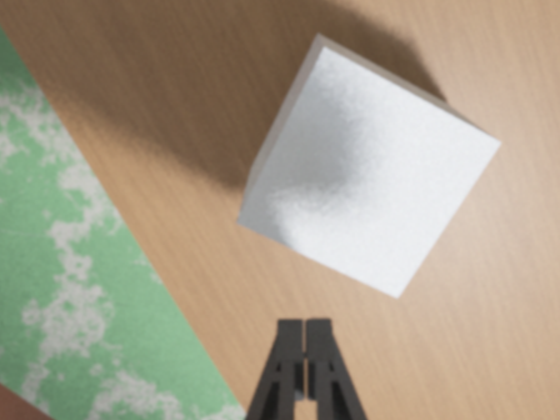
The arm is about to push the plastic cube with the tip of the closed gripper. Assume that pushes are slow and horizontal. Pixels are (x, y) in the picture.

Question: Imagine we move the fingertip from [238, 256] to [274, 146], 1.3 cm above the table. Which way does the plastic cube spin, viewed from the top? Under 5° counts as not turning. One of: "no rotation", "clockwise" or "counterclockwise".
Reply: clockwise
